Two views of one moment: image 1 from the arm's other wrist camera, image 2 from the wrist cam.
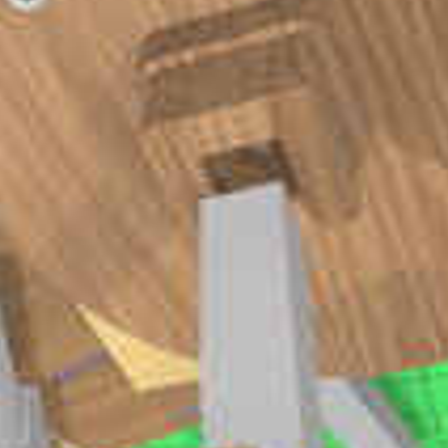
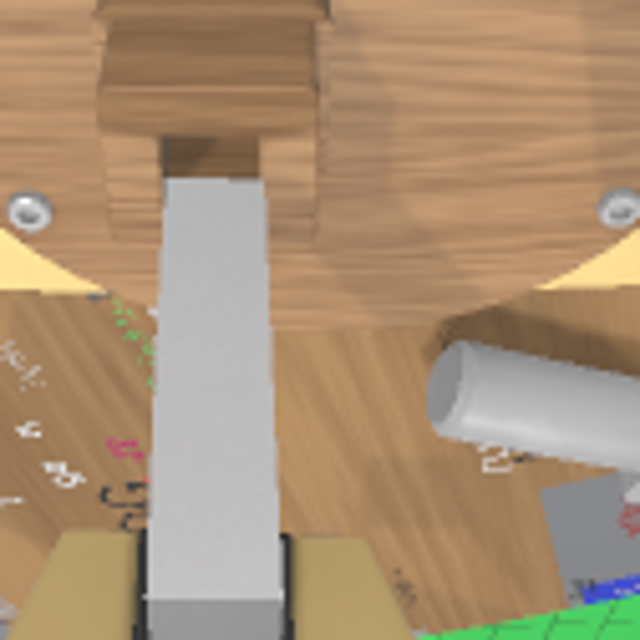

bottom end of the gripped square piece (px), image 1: (253, 218)
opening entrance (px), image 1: (252, 179)
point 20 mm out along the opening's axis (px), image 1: (248, 279)
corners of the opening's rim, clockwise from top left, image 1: (199, 159), (278, 139), (304, 198), (228, 216)
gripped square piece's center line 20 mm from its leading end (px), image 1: (258, 327)
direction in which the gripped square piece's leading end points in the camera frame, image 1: [-0.12, -0.56, 0.82]
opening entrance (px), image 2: (209, 173)
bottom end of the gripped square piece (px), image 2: (214, 216)
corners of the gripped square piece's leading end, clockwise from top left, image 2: (165, 177), (264, 179), (261, 252), (166, 250)
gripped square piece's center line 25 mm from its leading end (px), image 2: (213, 372)
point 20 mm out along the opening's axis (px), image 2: (203, 293)
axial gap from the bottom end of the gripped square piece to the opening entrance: 7.6 mm
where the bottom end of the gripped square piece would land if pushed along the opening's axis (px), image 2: (216, 173)
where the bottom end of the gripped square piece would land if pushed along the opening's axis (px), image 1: (255, 183)

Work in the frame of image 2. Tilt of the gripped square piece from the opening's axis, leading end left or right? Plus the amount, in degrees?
1° left

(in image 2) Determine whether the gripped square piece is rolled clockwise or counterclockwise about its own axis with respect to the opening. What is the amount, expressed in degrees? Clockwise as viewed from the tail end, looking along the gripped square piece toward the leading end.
3° clockwise

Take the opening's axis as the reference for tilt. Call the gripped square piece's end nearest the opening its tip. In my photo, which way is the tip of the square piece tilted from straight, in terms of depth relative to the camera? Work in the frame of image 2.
Away from the camera

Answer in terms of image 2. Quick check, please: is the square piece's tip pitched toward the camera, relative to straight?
No

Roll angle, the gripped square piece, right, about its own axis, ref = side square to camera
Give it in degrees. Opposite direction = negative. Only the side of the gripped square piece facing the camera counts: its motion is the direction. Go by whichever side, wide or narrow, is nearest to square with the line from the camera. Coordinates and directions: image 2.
0

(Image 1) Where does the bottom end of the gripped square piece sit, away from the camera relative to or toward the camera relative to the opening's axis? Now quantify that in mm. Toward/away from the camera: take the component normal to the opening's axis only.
0.7 mm away
